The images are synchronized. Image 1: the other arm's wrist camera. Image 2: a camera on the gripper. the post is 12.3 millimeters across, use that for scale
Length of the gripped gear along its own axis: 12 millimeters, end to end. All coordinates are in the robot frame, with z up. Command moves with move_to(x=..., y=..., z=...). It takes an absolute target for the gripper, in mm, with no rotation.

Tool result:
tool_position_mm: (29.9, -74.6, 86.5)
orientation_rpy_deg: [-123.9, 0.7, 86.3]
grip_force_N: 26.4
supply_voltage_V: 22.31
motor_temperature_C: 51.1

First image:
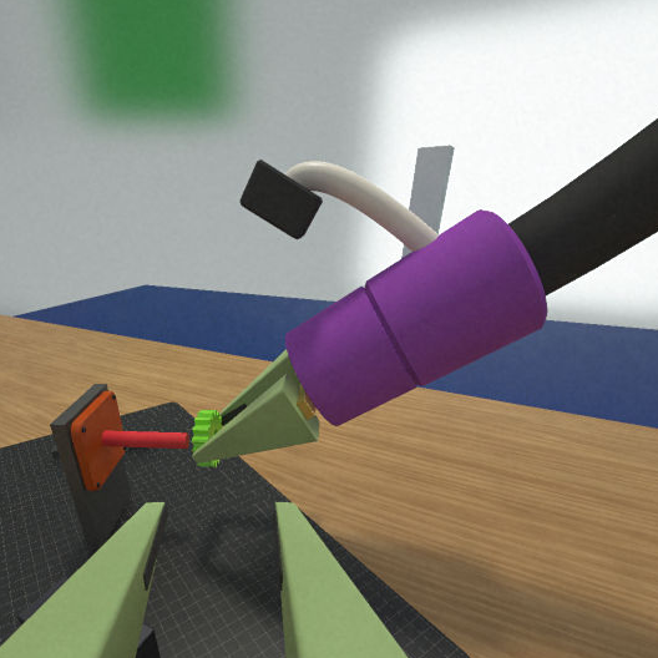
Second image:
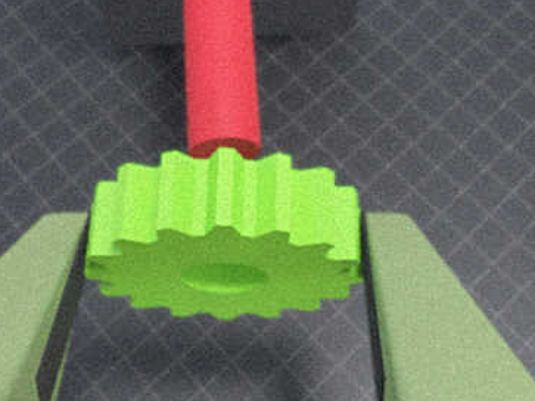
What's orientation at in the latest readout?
[-123.9, 0.7, 86.3]
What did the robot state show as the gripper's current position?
(29.9, -74.6, 86.5)
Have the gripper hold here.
move_to(x=29.9, y=-74.6, z=86.5)
